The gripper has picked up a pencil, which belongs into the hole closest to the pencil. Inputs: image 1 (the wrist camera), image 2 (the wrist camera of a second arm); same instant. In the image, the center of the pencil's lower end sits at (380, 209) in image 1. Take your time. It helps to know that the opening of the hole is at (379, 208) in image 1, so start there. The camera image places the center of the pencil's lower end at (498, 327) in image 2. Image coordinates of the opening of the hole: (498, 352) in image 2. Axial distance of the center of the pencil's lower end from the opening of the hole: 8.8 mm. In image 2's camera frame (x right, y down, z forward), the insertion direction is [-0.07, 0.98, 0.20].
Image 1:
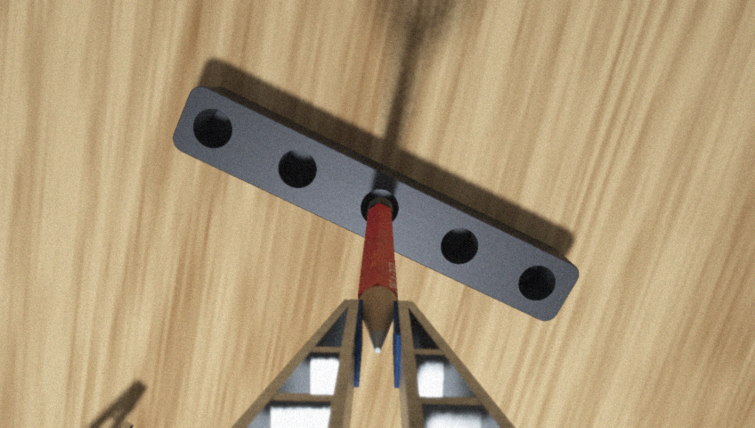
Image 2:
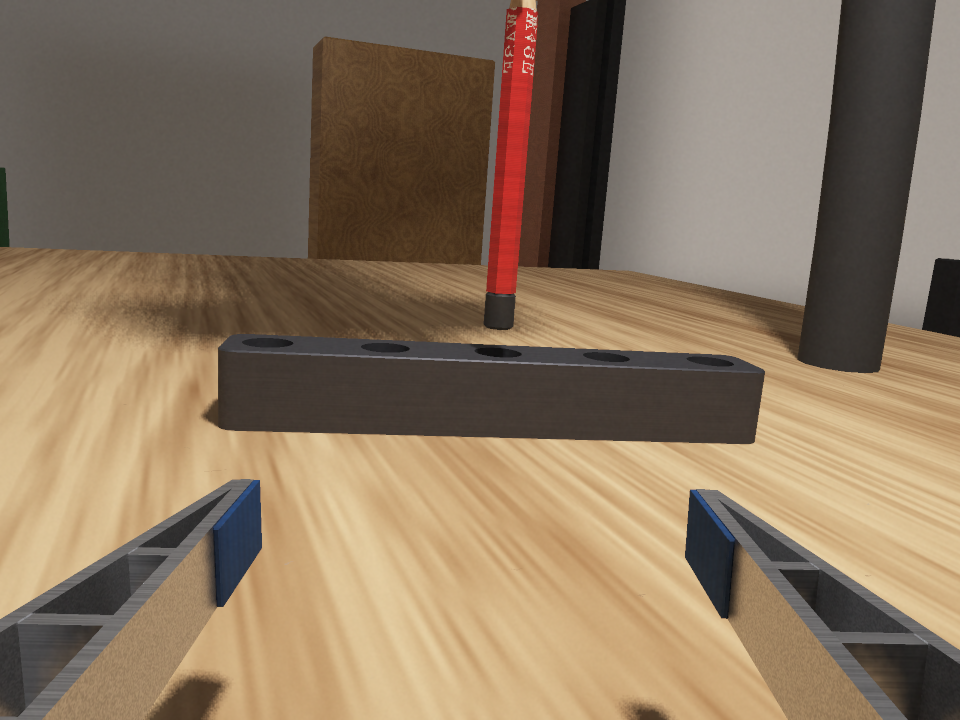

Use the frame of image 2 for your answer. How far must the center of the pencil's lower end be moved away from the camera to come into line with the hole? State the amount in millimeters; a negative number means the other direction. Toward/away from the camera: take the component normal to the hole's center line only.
-1
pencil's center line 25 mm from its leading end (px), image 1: (379, 222)
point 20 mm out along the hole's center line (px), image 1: (379, 218)
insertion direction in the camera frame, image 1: [0.01, -0.22, 0.98]
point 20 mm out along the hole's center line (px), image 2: (502, 298)
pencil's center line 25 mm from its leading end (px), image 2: (503, 259)
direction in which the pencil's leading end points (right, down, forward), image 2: [-0.07, 0.98, 0.20]
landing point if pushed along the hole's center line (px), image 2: (496, 351)
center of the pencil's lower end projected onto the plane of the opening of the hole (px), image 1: (380, 204)
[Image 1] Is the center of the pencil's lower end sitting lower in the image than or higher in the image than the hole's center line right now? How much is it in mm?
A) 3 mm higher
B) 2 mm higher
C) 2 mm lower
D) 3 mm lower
B
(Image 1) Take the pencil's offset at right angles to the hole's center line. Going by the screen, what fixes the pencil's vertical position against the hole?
Bring it lower
